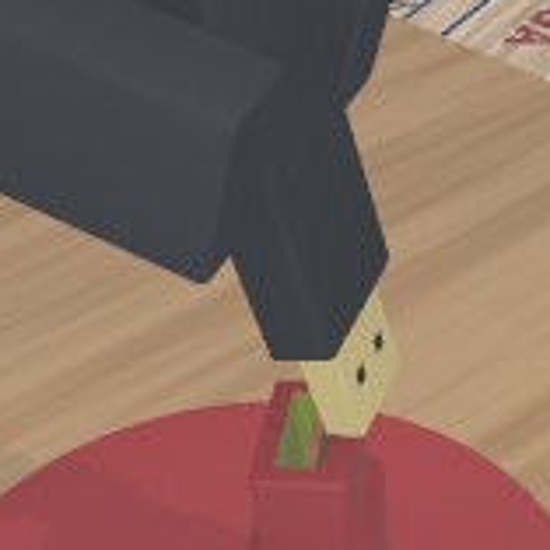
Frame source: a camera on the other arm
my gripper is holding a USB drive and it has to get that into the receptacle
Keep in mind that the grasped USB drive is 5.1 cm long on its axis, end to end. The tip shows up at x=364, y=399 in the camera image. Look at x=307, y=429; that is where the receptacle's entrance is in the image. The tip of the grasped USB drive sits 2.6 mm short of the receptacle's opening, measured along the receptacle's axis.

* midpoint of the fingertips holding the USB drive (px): x=314, y=97
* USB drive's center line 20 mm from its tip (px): x=309, y=242
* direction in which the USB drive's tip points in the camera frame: [0.29, 0.69, 0.66]
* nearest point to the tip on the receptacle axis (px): x=305, y=410
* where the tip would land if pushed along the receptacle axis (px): x=366, y=418
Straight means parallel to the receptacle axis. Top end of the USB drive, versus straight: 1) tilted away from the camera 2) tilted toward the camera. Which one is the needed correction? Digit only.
2
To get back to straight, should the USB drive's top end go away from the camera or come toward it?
Toward
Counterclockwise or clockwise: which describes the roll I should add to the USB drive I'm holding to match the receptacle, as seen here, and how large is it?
Counterclockwise, 13.9°.
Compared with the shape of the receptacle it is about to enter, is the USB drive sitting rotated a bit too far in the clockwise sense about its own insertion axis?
Yes
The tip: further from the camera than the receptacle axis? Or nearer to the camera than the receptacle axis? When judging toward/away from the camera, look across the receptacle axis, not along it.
further
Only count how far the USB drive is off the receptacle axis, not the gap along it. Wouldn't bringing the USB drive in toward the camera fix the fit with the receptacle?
Yes
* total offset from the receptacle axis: 6.5 mm
